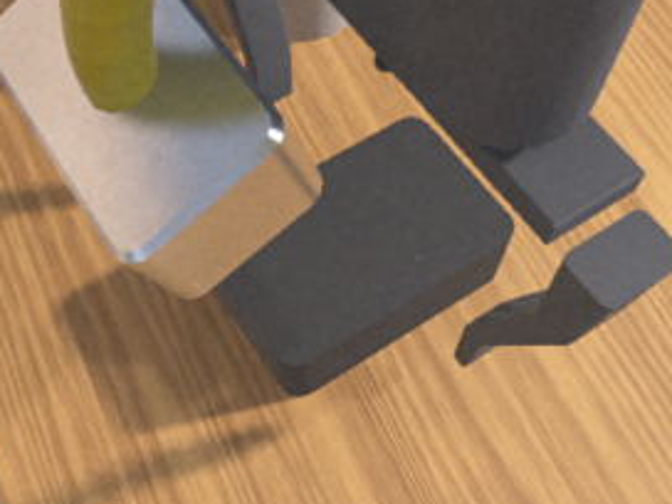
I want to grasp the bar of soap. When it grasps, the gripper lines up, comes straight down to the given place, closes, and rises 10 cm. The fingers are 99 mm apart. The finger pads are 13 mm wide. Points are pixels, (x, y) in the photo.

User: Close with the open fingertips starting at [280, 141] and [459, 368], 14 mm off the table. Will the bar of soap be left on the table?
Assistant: No.
